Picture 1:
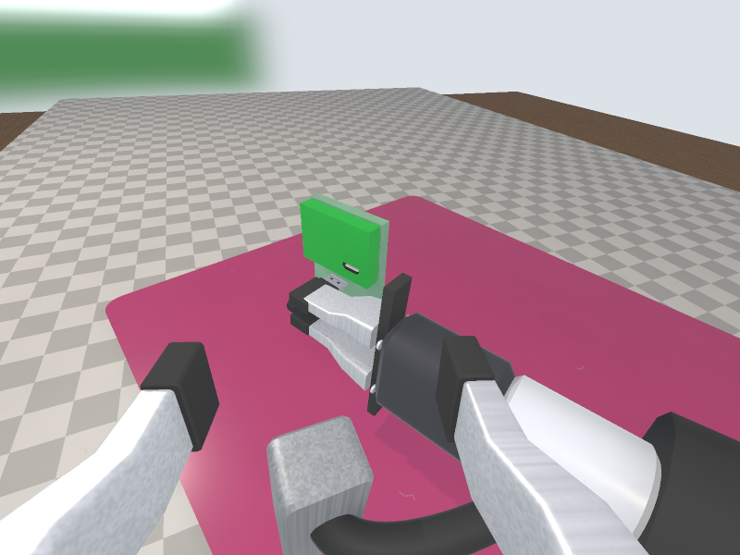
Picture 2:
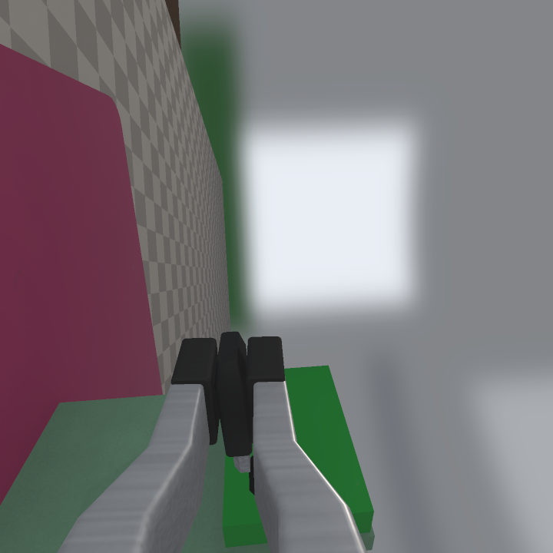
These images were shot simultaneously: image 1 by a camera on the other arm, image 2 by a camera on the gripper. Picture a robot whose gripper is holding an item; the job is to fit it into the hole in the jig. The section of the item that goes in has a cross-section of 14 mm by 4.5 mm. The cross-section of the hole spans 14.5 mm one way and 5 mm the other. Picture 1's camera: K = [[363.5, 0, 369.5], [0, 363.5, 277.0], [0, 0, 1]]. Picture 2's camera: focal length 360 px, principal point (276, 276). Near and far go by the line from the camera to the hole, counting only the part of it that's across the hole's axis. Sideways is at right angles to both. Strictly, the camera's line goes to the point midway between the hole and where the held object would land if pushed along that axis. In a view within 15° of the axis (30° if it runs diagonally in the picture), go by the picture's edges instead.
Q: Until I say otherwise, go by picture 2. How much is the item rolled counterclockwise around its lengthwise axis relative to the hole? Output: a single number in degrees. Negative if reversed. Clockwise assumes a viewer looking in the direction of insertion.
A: -2
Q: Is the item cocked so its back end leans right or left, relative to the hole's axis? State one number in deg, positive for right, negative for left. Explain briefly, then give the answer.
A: Tip at (243, 451)
30 mm back along its center line: (232, 374)
If it were straight, that would be at (236, 376)
The difference has a component of 3.4 px left
At about 3.85 px/mm, that's 3.4 / 3.85 = 0.9 mm
Its back end leans asin(0.9 / 30) = 2° that way, so its tip points right
Final answer: -2
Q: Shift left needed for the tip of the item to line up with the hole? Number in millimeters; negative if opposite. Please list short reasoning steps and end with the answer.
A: Tip at (243, 451), hole at (256, 473)
Gap along the axis ≈ 11.1 mm
Pushed straight in, it lands at (245, 474)
Its miss has a component of 11.6 px left
Scale that way ≈ 3.2 px/mm
Offset = 11.6 / 3.2 = 3.6 mm
Final answer: -3.6
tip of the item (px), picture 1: (339, 280)
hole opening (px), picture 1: (350, 268)
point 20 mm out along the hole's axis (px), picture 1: (330, 281)
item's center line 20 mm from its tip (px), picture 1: (317, 294)
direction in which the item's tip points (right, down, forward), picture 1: [0.65, -0.45, 0.61]
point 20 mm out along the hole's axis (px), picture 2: (253, 430)
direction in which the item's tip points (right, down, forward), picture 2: [0.05, 0.89, 0.45]
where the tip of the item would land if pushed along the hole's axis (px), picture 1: (350, 273)
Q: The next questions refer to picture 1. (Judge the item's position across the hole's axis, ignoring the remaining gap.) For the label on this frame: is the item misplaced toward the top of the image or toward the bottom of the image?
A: Bottom
